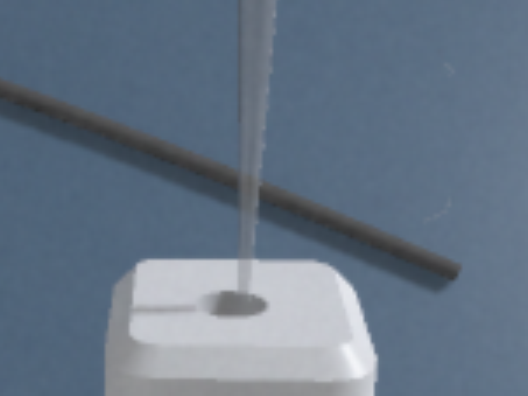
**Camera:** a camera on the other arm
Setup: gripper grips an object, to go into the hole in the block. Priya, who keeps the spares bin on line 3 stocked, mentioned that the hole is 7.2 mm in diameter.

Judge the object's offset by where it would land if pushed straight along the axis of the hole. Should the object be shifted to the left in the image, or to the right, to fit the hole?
It should be shifted to the left.
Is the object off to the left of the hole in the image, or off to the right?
It's off to the right.
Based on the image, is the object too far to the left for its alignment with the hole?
No
